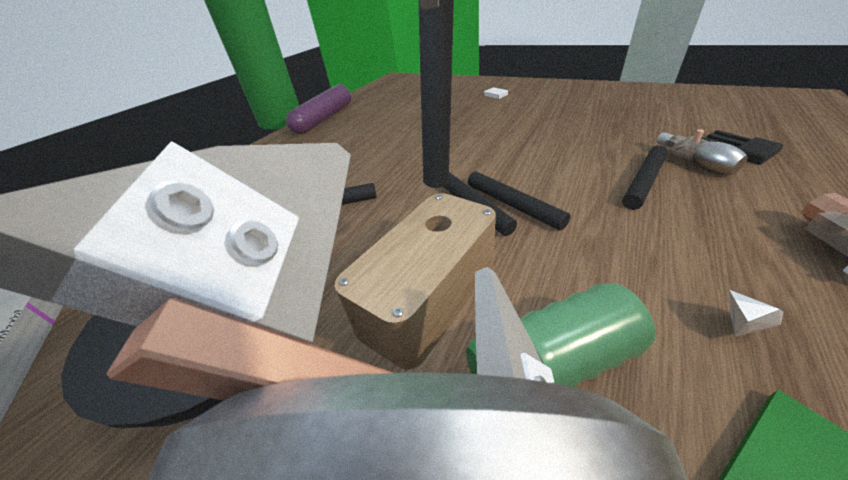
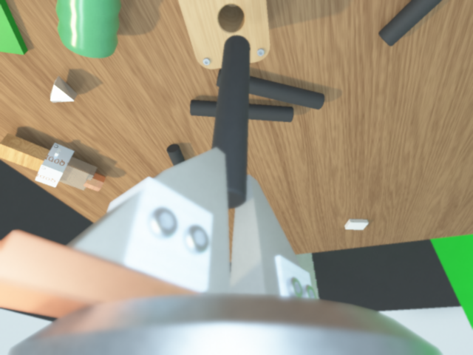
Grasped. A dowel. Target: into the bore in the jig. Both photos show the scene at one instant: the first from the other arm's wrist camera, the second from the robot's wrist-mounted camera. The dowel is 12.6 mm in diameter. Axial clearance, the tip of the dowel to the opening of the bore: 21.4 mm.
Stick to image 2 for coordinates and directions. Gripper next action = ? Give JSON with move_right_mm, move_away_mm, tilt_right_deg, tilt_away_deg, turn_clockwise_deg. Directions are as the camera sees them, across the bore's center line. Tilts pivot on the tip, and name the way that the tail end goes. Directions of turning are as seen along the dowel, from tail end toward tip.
{"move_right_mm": -3.3, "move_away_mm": -3.7, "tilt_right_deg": 2, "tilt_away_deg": -5, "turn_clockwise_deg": 0}
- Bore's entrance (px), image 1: (438,222)
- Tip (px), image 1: (435,182)
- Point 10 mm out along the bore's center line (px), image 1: (436,207)
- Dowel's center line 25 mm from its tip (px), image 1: (436,132)
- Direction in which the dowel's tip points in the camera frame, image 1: [0.01, 0.78, 0.62]
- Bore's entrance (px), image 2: (231,19)
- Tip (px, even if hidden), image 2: (237,47)
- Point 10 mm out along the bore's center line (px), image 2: (231,27)
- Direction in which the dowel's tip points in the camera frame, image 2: [0.04, -0.83, 0.56]
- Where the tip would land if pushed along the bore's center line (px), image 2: (237,27)
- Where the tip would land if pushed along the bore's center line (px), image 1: (439,216)
